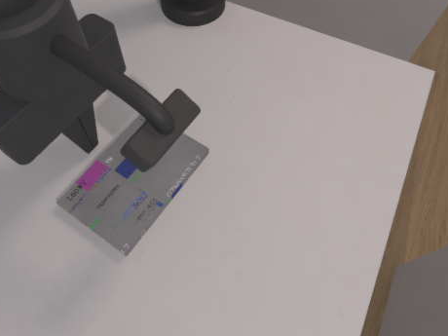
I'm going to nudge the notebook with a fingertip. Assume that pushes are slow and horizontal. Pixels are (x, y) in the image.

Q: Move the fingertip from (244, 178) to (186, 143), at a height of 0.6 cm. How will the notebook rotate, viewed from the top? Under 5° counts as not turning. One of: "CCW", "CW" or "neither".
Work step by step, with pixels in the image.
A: In the image, it goes mostly left.
The center of mass is at (136, 176).
The push's line passes above the center of mass.
Pushing left, above the center of mass, turns it counterclockwise.
Answer: CCW
